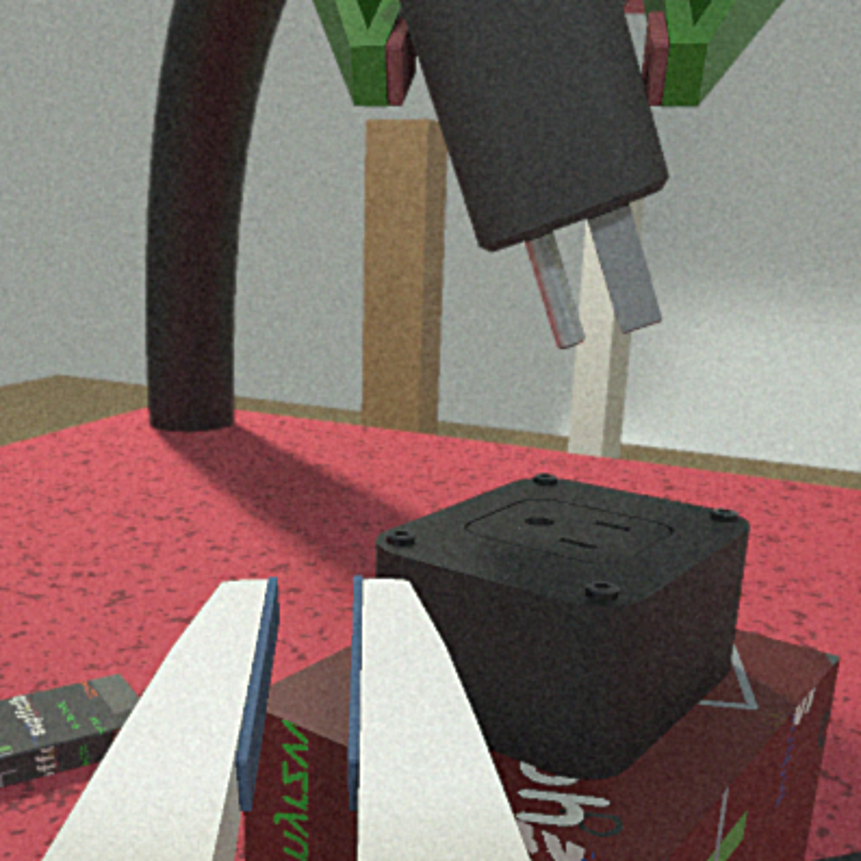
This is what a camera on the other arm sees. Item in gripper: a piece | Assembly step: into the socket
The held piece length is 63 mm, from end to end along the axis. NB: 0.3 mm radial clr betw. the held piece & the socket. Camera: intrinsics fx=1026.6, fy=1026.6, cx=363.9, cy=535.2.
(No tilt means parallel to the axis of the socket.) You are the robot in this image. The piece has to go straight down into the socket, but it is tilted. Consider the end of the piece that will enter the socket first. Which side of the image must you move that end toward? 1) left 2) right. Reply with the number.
1
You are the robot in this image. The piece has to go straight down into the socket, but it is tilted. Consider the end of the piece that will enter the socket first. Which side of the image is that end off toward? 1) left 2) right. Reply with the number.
2
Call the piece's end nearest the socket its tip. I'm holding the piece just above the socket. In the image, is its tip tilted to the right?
Yes
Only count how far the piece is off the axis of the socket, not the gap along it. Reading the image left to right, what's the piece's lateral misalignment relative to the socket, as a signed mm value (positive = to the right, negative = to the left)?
+3.7 mm
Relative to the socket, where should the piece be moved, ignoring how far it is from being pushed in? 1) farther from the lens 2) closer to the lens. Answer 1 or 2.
1
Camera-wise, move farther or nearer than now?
Farther
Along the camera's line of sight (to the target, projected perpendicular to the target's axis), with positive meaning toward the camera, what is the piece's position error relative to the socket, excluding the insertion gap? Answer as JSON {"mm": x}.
{"mm": 3.0}
